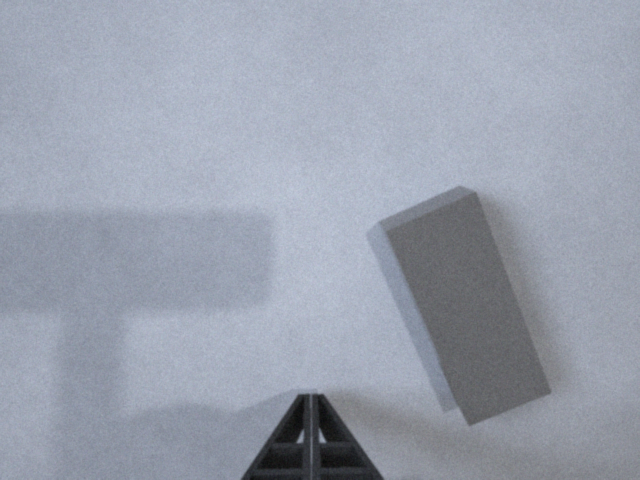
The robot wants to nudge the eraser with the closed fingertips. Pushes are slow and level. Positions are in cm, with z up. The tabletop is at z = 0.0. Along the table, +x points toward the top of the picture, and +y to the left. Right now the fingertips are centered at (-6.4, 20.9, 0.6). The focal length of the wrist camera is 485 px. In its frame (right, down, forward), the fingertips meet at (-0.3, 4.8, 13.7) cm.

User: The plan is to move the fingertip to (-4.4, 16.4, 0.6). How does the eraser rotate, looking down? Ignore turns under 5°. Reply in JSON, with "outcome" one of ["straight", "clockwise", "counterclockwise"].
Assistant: {"outcome": "counterclockwise"}
